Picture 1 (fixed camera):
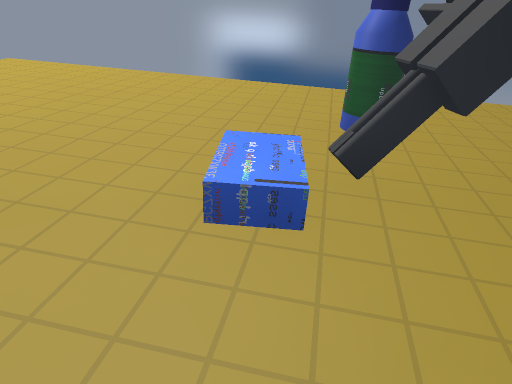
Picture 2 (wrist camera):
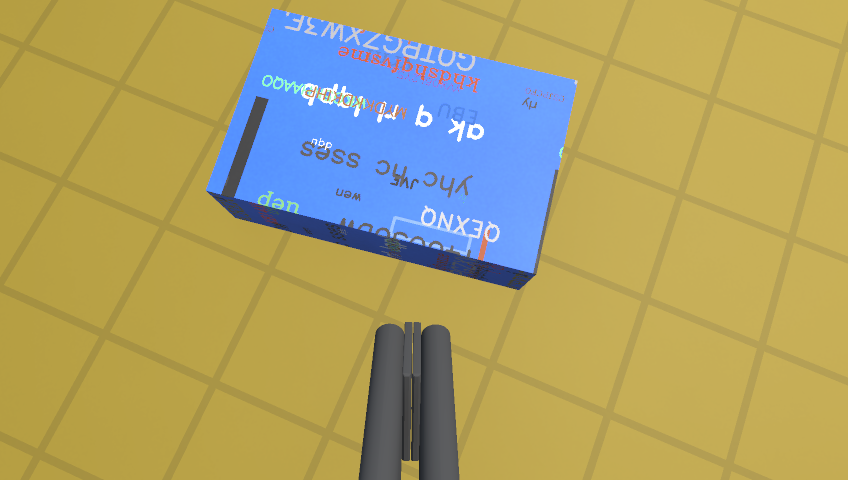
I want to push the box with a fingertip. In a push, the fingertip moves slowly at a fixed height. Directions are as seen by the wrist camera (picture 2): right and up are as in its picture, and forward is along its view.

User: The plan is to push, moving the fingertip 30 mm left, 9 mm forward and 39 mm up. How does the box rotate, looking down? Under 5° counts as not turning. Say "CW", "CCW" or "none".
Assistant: CW

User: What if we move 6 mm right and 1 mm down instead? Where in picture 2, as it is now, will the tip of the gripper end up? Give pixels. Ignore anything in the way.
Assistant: [440, 367]
